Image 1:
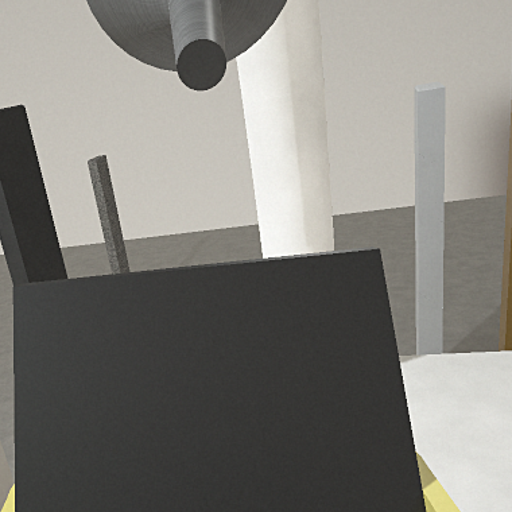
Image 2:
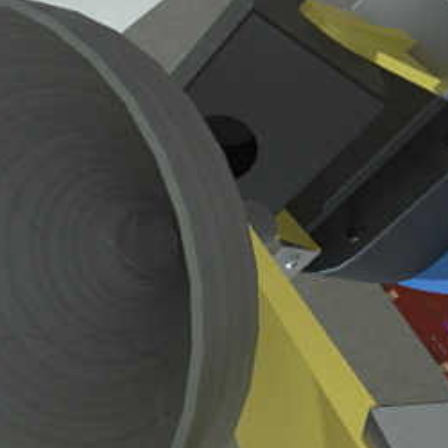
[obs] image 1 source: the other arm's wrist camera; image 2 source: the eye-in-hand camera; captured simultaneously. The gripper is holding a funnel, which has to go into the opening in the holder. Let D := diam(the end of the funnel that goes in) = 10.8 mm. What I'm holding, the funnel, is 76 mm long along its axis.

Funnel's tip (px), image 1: (201, 65)
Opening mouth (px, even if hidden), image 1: (187, 312)
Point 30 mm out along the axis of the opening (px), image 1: (174, 152)
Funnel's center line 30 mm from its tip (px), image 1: (194, 6)
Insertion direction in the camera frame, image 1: [0.07, 0.96, -0.26]
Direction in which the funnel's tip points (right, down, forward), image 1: [0.00, 0.74, -0.67]
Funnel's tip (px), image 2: (249, 227)
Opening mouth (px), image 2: (219, 148)
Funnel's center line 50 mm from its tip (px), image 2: (73, 257)
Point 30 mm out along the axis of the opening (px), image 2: (207, 204)
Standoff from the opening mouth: 43.6 mm
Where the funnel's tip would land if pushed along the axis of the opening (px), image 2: (257, 139)
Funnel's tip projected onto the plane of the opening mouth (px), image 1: (225, 298)

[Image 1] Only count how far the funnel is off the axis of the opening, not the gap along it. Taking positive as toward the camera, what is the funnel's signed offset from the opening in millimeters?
+4.2 mm

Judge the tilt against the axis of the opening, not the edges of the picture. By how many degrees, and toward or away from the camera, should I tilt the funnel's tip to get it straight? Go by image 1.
27 degrees, away from the camera.

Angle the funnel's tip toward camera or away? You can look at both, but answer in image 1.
away
